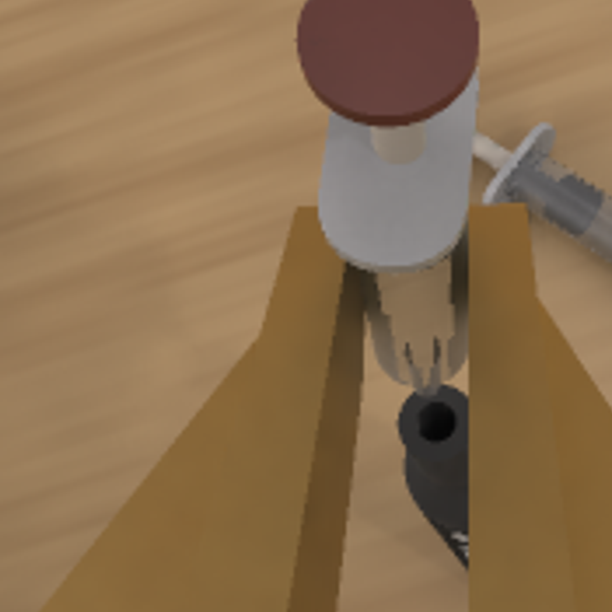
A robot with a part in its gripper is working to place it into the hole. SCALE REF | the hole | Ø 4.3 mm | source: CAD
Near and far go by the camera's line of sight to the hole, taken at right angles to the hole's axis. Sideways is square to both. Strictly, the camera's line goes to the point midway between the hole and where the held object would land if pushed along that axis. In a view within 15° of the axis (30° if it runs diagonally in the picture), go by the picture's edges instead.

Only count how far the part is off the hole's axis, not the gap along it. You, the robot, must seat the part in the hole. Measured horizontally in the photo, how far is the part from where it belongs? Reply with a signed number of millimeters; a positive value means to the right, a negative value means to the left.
+1.1 mm
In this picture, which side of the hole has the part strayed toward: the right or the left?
It has strayed toward the right.
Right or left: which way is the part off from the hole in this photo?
It's off to the right.
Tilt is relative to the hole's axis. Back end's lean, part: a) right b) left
a
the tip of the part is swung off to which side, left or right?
left
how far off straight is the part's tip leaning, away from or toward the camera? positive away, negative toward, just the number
+4.0°
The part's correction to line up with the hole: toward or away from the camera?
Toward
